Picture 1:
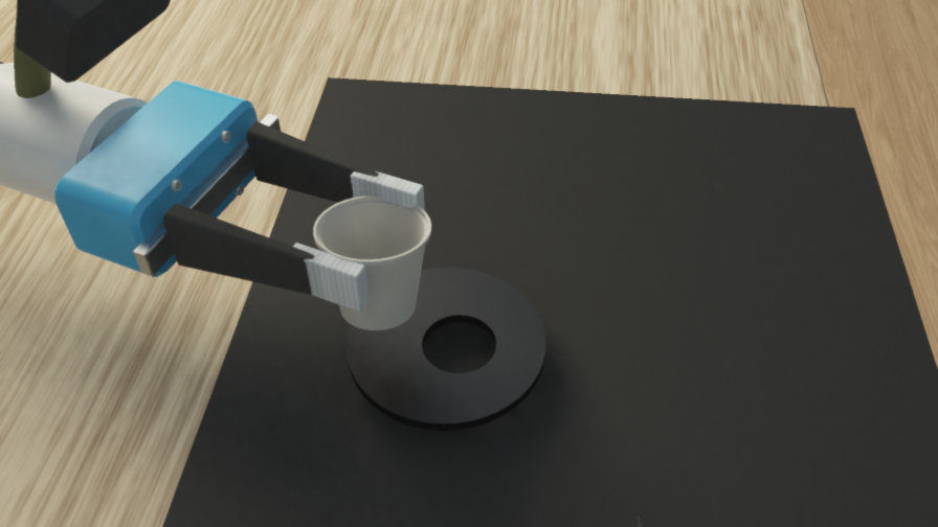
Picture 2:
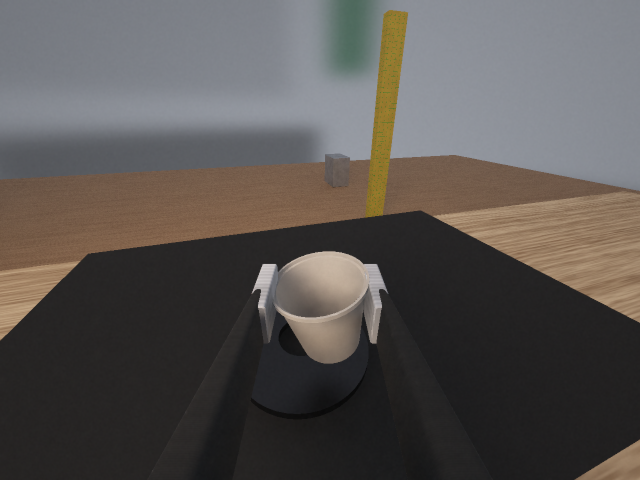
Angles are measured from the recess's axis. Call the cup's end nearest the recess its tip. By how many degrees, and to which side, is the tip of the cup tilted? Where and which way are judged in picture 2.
9° to the right

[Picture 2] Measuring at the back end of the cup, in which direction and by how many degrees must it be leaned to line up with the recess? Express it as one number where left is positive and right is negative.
-9°

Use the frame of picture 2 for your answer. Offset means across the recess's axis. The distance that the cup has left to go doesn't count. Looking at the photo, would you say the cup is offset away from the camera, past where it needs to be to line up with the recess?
No

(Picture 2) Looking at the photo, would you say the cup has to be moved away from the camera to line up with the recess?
Yes

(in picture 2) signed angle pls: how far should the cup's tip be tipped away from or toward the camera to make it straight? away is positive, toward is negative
-3°

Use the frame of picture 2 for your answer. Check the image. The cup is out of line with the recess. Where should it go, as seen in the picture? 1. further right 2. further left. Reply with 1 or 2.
2

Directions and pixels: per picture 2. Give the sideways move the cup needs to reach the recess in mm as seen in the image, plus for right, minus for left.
-17.3 mm
